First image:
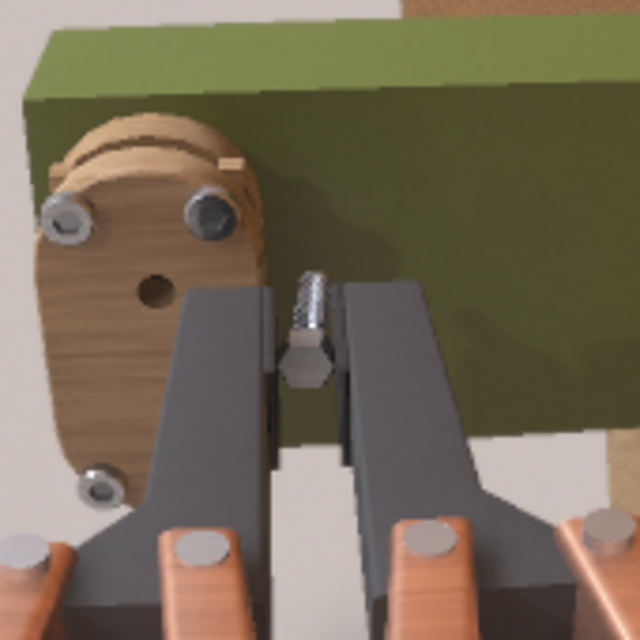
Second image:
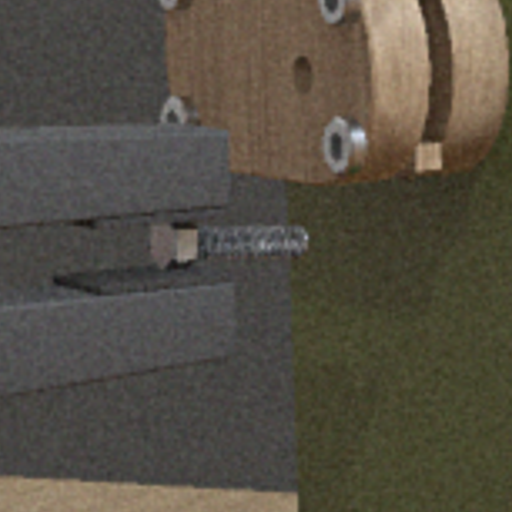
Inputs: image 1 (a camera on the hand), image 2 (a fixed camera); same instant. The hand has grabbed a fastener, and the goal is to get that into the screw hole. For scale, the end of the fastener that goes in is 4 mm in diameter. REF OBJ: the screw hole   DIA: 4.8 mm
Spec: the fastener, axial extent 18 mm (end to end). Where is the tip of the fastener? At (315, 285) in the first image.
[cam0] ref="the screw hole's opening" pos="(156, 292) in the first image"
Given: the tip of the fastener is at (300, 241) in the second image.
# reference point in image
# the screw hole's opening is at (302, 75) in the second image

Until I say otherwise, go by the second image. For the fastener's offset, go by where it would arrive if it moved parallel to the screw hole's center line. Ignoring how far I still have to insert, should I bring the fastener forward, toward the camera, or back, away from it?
I should bring it forward.
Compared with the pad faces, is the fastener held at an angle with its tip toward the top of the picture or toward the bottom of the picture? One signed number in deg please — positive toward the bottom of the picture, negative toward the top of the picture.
5.0
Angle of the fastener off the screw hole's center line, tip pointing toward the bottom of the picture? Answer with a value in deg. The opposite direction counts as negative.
5.0
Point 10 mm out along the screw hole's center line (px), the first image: (150, 333)
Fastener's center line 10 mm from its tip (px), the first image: (310, 327)
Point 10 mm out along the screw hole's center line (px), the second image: (228, 81)
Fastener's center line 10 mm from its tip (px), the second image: (226, 242)
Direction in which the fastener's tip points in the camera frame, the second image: [0.88, 0.01, 0.48]
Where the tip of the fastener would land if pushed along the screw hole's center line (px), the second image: (313, 240)
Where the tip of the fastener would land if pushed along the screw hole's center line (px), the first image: (314, 278)
